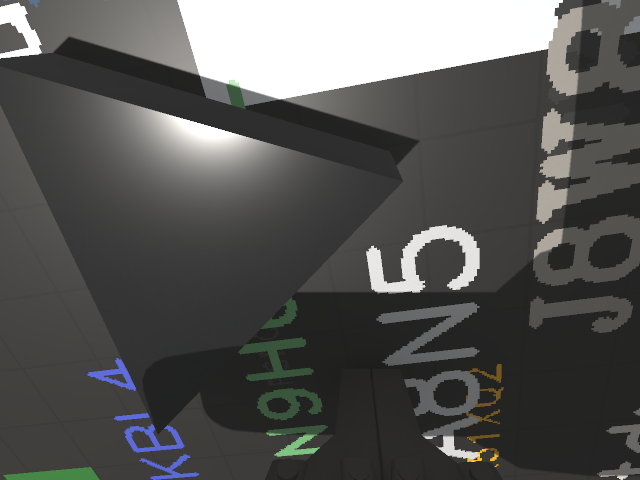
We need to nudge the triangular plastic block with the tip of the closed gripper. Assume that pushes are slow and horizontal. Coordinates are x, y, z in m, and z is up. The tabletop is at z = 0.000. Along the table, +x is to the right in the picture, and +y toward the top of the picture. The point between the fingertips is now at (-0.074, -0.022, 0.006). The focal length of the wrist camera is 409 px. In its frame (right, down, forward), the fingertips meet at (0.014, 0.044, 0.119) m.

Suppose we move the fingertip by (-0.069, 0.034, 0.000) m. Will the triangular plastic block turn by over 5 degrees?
Yes.
